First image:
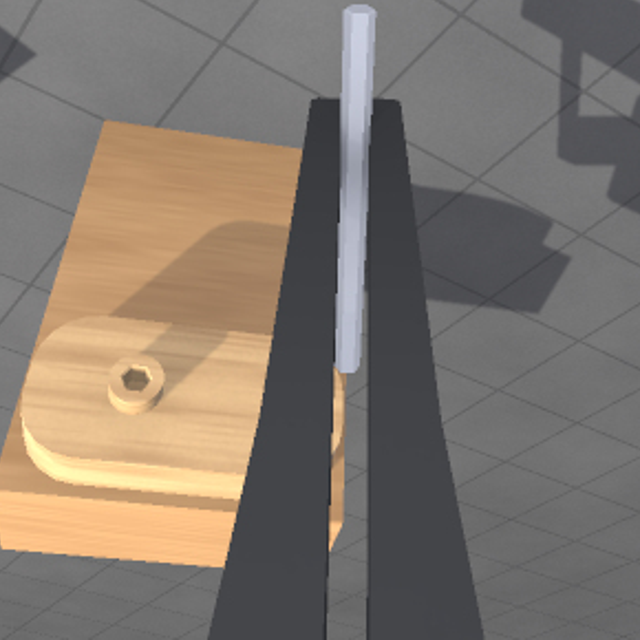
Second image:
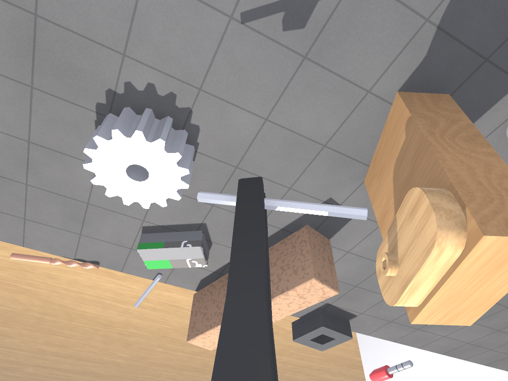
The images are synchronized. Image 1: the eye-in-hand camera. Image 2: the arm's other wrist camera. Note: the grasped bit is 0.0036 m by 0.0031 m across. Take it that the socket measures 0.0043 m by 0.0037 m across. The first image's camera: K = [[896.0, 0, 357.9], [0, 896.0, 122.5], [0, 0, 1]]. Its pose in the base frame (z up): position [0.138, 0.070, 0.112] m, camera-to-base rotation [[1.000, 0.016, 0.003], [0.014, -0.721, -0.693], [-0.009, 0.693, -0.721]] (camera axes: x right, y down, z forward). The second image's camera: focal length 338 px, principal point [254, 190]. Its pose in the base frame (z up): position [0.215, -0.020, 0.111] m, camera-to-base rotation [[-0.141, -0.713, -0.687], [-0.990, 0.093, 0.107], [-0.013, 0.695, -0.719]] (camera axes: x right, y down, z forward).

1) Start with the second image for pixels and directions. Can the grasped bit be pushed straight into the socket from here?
No. Swing the grasped bit's back end 5° down in the image and 16° closer to the camera, pivoting on its leading end. Move the grasped bit 0.0157 m down in the image and 0.0249 m farther from the camera. Then slide it straight in.
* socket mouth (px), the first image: [136, 378]
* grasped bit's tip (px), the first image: [347, 366]
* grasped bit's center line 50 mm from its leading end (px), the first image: [358, 41]
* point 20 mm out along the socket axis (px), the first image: [141, 302]
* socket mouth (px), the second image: [384, 263]
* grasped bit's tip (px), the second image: [367, 214]
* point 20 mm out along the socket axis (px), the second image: [328, 261]
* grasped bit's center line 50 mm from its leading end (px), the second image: [209, 197]
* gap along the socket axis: 0.0150 m
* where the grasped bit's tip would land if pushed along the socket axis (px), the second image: [417, 216]
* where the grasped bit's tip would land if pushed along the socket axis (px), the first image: [328, 417]
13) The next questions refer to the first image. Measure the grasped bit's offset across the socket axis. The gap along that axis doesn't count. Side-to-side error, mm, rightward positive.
29.4 mm
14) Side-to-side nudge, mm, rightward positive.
-29.4 mm
